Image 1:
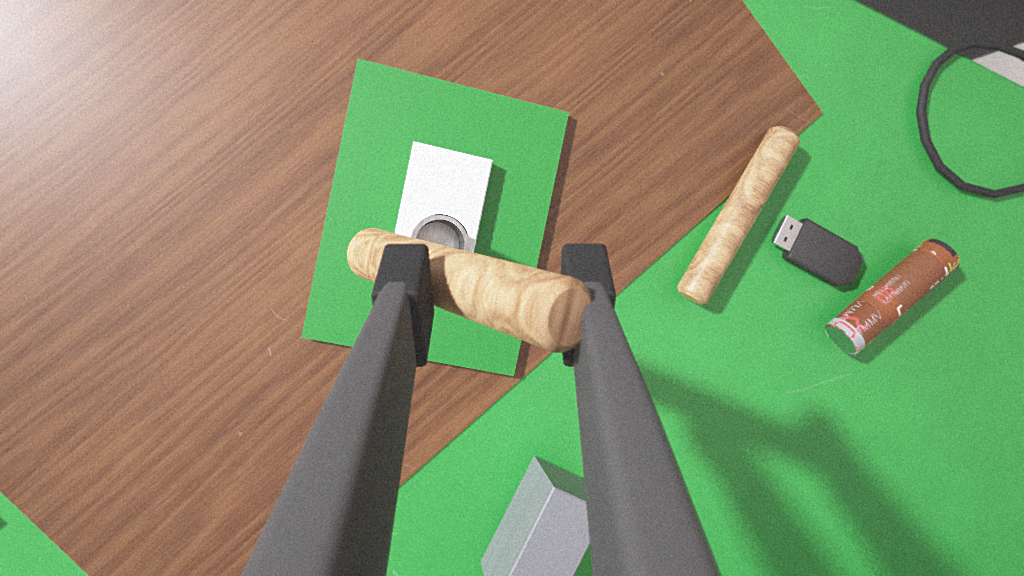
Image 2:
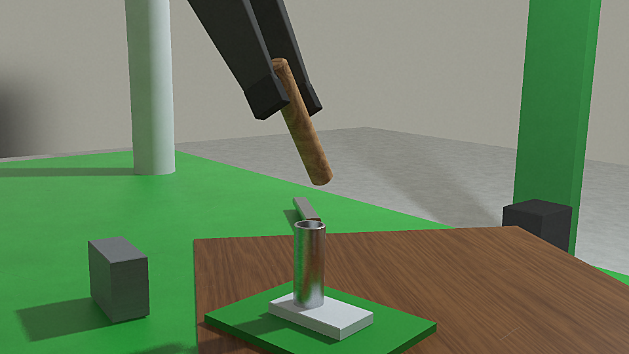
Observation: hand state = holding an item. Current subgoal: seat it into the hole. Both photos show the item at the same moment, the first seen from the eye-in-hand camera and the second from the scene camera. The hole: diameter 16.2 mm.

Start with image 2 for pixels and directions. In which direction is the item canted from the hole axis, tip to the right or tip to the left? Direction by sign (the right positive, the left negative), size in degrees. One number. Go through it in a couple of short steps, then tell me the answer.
Tip at (323, 180)
50 mm back along its center line: (295, 115)
If it were straight, that would be at (324, 102)
The difference has a component of 28.3 px to the left
At about 1.62 px/mm, that's 28.3 / 1.62 = 17.5 mm
Its rear end leans asin(17.5 / 50) = 20° that way, so its tip points to the right
=> 20
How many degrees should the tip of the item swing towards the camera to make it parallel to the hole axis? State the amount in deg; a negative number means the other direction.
22
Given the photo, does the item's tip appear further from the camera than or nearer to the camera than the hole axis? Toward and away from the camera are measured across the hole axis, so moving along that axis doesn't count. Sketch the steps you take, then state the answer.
Tip at (323, 180), hole at (309, 224)
Gap along the axis ≈ 24.0 mm
Pushed straight in, it lands at (322, 216)
Its miss has a component of 8.5 px further from the camera
Scale that way ≈ 0.42 px/mm
Offset = 8.5 / 0.42 = 20.2 mm
=> further
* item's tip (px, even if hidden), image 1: (368, 252)
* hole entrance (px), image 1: (440, 243)
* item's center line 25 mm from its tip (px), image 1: (411, 266)
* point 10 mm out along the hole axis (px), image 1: (441, 243)
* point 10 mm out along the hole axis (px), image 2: (310, 208)
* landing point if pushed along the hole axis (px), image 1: (372, 252)
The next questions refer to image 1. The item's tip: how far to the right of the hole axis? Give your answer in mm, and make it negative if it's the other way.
-21.8
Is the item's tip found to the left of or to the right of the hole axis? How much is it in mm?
21.8 mm left
